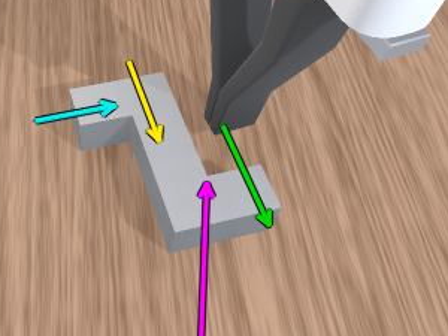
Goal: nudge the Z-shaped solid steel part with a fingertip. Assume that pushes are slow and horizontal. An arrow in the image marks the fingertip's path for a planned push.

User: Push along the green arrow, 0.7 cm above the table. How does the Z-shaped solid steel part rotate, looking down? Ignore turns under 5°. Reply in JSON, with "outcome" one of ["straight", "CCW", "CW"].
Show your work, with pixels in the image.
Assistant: The push goes from (223, 126) to (269, 224).
In the image, it goes mostly down.
The center of mass is at (165, 157).
The push's line passes right of the center of mass.
Pushing down, right of the center of mass, turns it clockwise.
Answer: {"outcome": "CW"}
